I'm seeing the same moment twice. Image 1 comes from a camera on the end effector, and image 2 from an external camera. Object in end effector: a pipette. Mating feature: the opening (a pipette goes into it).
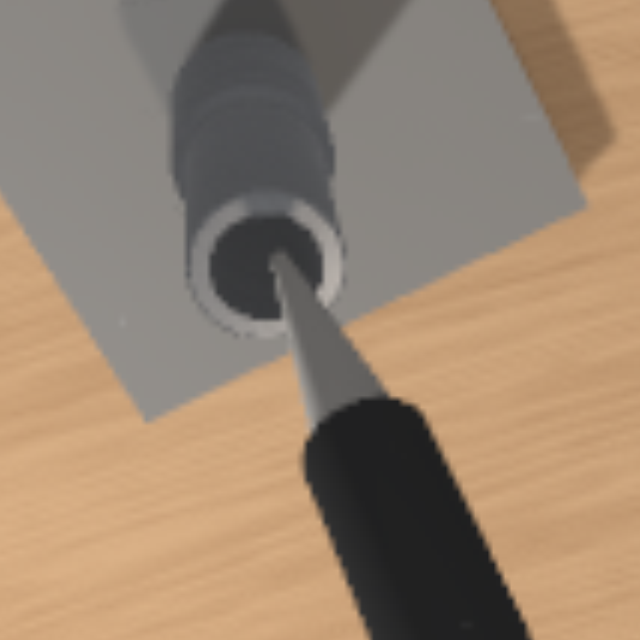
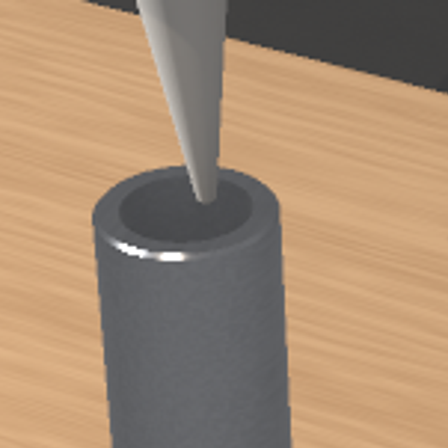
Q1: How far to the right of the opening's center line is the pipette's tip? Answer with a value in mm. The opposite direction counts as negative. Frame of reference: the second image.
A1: +1.9

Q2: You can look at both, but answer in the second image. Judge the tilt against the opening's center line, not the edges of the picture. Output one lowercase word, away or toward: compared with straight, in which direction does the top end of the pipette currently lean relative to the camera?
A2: toward

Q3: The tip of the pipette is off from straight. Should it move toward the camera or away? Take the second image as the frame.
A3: toward
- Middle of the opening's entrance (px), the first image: [266, 267]
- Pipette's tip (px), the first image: [279, 259]
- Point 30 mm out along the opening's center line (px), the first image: [282, 394]
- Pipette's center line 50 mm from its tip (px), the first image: [429, 593]
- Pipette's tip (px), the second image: [206, 195]
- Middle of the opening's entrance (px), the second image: [186, 208]
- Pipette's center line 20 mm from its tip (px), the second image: [186, 30]
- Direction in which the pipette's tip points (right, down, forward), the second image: [0.04, 0.57, 0.82]
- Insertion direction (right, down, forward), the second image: [0.02, 0.78, 0.62]
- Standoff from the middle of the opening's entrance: 1.3 mm
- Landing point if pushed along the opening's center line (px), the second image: [207, 208]
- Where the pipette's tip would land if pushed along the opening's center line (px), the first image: [278, 254]

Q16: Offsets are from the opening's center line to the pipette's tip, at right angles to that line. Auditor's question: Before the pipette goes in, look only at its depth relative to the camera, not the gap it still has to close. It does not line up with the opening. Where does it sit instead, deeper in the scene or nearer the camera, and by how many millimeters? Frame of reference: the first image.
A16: Nearer the camera, 1.3 mm

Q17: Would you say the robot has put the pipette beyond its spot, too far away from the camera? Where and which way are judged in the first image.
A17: No
